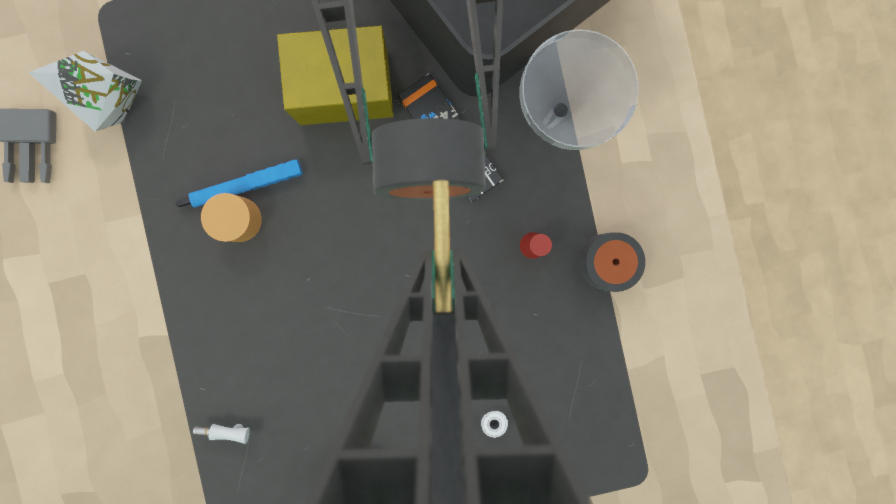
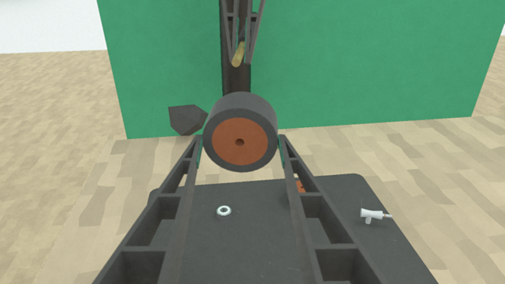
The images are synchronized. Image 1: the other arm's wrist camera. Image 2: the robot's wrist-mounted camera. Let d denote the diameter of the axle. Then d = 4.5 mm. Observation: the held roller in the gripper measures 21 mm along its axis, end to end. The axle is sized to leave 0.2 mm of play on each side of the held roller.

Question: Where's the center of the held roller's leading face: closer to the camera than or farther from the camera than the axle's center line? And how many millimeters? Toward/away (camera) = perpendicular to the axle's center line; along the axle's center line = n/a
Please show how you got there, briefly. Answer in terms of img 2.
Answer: Img 2: leading end at (243, 122), axle at (235, 62)
Img 1: leading end at (429, 192), axle at (440, 181)
Let g be the gap along the axis, d the offset away from img 2's camera, and s the offset to the right in img 2
s ≈ 12.5 mm
In img 2 it looks 29.0 mm out along the axis: 0.31 g + 0.94 d - 0.11 s = 29.0
In img 1 it looks -3.6 mm out along the axis: 0.99 g - 0.13 d - 0.03 s = -3.6
Solving: g = 0.9 mm, d = 32.0 mm
Answer: 32.0 mm farther
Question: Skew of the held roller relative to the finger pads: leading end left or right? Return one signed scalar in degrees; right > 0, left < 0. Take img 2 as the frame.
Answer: 5
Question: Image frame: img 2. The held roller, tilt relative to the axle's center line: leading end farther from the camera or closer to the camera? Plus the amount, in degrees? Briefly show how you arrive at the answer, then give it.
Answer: Leading end at (243, 122)
20 mm back along its center line: (239, 141)
If it were straight, that would be at (239, 140)
The difference has a component of 1.1 px farther from the camera
At about 1.68 px/mm, that's 1.1 / 1.68 = 0.7 mm
Its rear end leans asin(0.7 / 20) = 2° that way, so its leading end points closer to the camera
Answer: 2 deg closer
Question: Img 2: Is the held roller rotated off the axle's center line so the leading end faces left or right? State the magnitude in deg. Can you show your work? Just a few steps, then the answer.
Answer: Leading end at (243, 122)
20 mm back along its center line: (239, 141)
If it were straight, that would be at (239, 140)
The difference has a component of 0.9 px right
At about 1.95 px/mm, that's 0.9 / 1.95 = 0.5 mm
Its rear end leans asin(0.5 / 20) = 1° that way, so its leading end points left
Answer: 1 deg left
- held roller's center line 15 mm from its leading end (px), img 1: (428, 149)
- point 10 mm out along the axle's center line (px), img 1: (440, 147)
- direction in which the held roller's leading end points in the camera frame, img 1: [0.03, 1.00, -0.05]
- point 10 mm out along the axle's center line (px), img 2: (233, 68)
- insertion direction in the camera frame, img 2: [0.08, -0.50, 0.86]
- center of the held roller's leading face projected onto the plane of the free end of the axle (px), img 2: (243, 122)
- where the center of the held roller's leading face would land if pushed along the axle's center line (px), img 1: (429, 194)
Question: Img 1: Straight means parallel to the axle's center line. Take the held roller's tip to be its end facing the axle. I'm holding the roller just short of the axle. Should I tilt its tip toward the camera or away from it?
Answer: Away from the camera.
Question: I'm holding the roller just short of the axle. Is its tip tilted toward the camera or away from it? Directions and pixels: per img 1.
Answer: Toward the camera.
